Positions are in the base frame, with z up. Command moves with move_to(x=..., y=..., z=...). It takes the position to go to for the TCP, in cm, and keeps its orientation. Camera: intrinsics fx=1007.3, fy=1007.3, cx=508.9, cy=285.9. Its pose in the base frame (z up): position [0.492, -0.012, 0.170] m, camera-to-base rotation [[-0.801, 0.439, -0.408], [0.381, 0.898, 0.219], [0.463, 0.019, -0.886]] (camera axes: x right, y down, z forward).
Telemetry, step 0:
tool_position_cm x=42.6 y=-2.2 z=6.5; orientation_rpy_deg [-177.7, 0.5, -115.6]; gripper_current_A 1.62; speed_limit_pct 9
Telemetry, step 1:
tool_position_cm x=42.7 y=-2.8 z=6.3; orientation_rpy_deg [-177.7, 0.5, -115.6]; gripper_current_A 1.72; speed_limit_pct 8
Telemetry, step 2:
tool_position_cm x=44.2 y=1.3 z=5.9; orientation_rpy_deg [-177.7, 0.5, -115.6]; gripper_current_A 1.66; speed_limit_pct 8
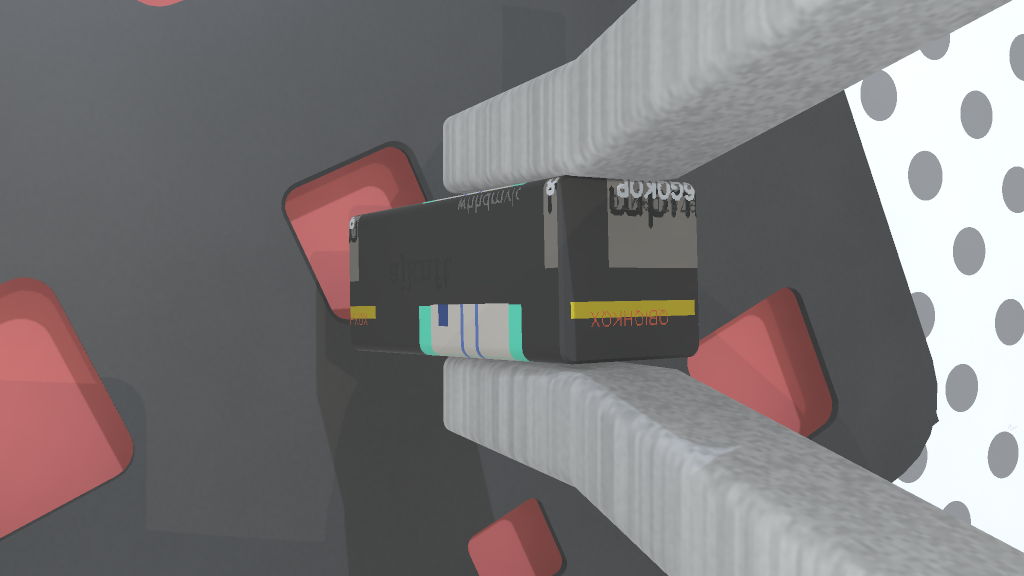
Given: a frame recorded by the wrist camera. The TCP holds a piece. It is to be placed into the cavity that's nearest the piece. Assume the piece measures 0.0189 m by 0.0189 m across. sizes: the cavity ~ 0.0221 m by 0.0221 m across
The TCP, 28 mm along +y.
move_to(x=44.2, y=4.1, z=5.9)

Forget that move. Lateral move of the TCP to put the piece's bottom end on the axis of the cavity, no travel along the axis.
move_to(x=43.9, y=0.6, z=5.9)

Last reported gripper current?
1.66 A
